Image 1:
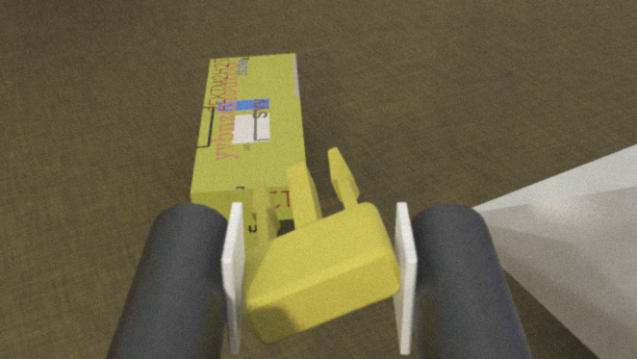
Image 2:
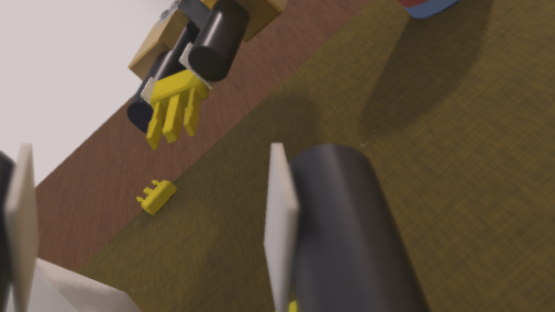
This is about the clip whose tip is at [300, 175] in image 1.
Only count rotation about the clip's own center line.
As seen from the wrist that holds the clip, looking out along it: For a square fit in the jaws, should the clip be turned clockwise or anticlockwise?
Clockwise
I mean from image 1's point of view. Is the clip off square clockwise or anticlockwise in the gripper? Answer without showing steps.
Anticlockwise
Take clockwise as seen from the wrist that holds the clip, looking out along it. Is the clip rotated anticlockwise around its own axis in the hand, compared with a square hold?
Yes
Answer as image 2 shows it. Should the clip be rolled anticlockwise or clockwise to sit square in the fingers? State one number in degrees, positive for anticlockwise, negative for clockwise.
21.7
